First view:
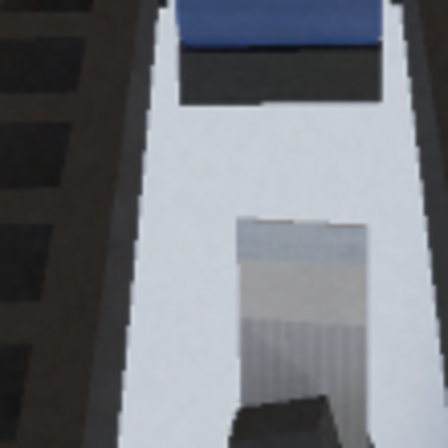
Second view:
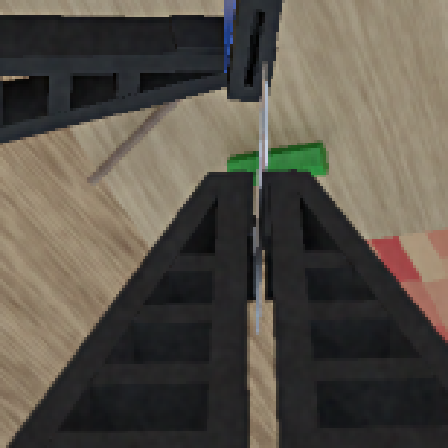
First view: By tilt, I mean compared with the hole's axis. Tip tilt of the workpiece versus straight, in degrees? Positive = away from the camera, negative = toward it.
+4°
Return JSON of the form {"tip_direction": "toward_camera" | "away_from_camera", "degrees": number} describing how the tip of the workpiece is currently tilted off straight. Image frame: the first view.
{"tip_direction": "away_from_camera", "degrees": 4}
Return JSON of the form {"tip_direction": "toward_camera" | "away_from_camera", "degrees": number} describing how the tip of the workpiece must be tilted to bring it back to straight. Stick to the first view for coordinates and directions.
{"tip_direction": "toward_camera", "degrees": 4}
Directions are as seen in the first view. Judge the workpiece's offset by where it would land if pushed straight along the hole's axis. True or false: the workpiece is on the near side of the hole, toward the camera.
False
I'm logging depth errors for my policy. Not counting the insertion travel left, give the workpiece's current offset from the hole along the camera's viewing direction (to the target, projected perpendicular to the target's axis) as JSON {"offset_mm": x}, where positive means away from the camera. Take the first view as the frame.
{"offset_mm": 0.7}
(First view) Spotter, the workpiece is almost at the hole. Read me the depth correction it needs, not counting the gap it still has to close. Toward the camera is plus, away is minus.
+0.7 mm
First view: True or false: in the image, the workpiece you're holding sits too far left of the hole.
False
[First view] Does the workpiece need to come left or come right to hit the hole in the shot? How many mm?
Left, 1.8 mm
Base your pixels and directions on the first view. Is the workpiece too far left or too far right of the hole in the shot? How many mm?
Right, 1.8 mm
